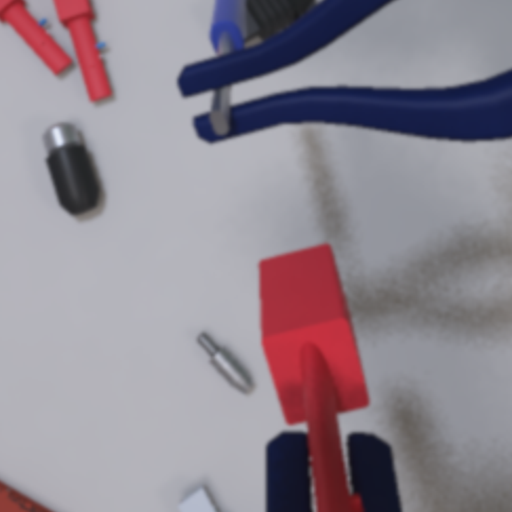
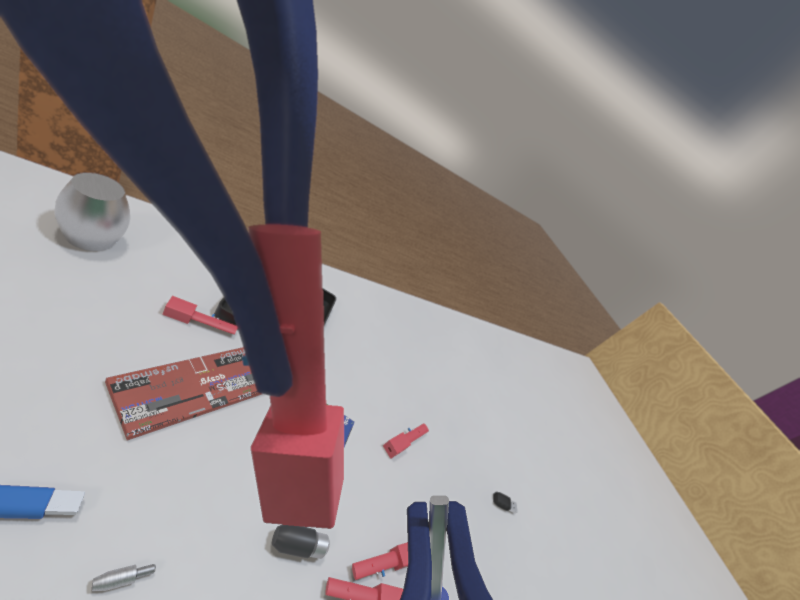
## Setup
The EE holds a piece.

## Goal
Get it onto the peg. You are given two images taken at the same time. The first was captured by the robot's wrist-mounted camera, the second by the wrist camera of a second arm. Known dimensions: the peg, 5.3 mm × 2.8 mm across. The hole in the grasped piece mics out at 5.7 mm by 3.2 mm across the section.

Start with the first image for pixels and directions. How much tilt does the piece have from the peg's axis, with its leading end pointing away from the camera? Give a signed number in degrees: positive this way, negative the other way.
5
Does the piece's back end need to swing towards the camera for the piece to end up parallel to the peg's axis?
No
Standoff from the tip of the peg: 9.5 mm
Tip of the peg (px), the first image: (219, 122)
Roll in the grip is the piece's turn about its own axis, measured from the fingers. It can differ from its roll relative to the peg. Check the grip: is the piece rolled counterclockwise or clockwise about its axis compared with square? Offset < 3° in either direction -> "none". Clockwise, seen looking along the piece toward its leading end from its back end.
Counterclockwise
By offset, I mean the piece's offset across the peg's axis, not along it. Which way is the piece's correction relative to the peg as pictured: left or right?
Left
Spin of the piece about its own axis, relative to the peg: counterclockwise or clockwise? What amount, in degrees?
3° clockwise
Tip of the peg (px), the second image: (439, 499)
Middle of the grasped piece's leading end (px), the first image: (304, 289)
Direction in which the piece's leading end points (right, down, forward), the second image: [-0.07, 0.88, 0.48]
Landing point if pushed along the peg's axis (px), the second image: (310, 522)
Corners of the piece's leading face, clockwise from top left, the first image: (257, 259), (330, 241), (351, 318), (280, 336)
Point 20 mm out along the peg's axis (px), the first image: (214, 172)
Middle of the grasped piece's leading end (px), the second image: (305, 497)
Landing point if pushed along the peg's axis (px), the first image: (301, 260)
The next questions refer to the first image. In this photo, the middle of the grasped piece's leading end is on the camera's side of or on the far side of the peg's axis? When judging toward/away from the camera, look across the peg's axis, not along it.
Far side
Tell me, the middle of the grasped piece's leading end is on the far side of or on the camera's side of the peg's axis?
Far side
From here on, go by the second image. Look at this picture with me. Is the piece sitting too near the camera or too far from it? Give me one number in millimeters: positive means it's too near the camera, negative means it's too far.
+2.7 mm
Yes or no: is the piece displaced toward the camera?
Yes
